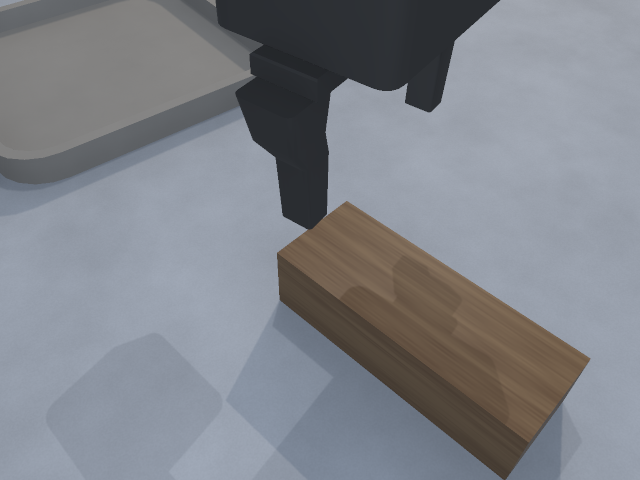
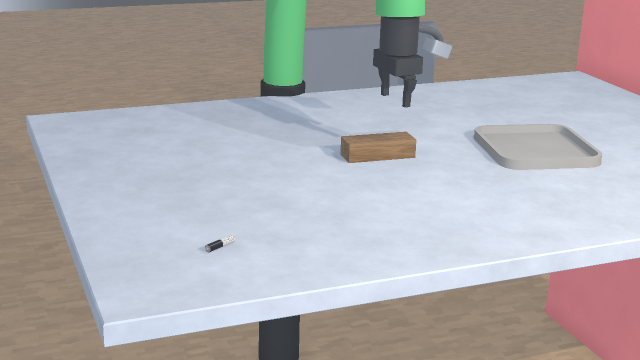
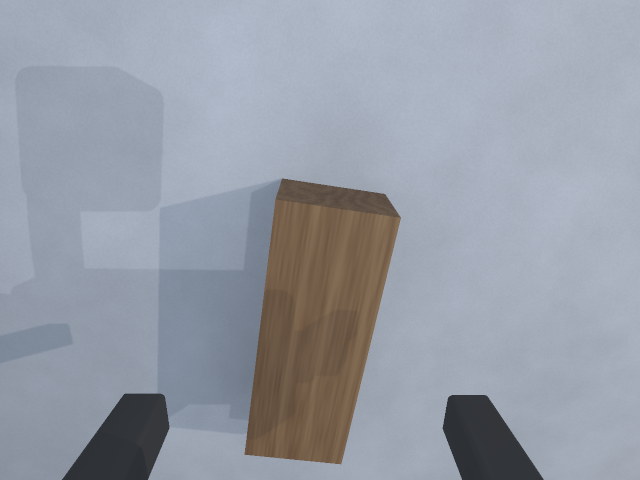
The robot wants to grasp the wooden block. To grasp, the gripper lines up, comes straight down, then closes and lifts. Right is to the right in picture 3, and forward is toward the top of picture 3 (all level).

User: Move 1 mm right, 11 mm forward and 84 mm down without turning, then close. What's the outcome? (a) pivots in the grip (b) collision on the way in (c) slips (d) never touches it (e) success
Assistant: e

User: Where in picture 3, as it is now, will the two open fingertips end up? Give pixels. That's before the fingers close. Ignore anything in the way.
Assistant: (237, 233) and (387, 235)
